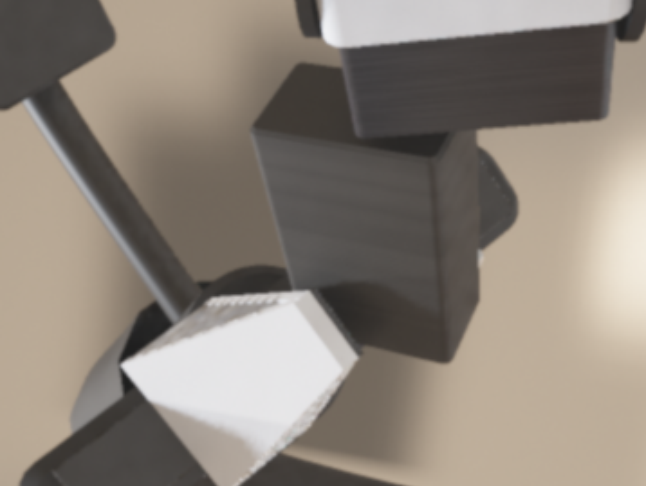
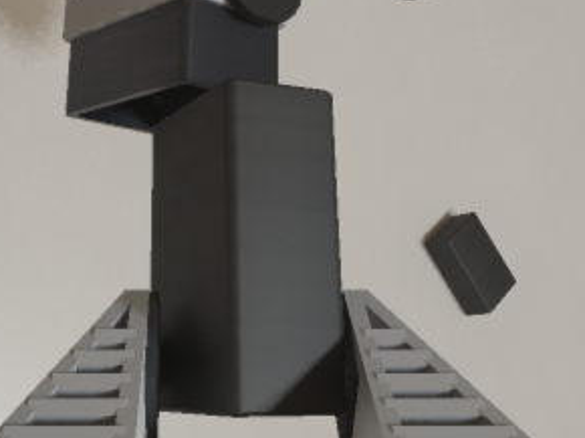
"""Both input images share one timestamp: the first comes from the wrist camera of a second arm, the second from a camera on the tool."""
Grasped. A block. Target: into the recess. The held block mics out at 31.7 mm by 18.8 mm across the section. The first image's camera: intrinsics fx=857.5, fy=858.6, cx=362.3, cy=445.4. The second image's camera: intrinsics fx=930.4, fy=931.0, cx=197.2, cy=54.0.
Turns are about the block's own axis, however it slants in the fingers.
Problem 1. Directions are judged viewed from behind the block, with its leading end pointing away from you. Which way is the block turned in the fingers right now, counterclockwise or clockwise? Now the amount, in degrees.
24 deg clockwise
